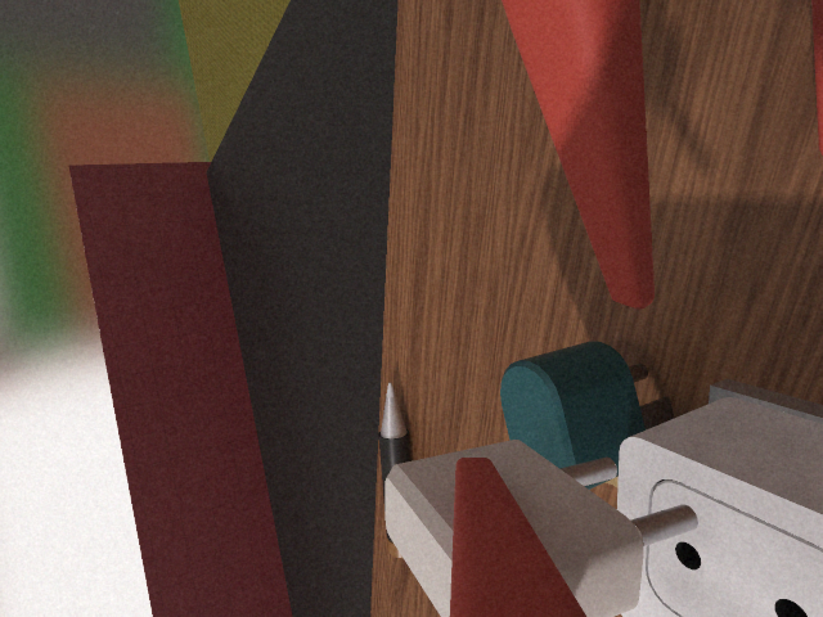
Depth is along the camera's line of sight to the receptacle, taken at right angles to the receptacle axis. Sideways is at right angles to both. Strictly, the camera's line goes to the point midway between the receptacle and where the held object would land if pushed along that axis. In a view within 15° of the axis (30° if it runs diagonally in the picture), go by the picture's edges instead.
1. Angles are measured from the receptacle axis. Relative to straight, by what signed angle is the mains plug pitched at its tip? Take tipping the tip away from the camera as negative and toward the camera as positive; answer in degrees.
+3°
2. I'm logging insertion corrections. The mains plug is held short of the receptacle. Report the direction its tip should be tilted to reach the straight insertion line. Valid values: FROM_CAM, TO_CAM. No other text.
FROM_CAM
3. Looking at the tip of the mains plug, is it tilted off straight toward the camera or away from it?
Toward
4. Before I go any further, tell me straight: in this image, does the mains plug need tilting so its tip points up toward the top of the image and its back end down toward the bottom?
Yes
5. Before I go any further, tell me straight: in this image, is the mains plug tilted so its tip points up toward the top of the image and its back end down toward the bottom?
No
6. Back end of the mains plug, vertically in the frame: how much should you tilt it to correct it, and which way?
8°, down
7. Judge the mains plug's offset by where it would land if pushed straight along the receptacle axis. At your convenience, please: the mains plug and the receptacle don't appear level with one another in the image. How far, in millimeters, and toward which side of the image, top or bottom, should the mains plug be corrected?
Toward the bottom, 20.2 mm
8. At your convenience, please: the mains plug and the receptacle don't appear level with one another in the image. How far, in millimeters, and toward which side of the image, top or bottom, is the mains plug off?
Toward the top, 20.2 mm
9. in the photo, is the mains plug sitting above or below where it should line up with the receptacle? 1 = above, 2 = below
1
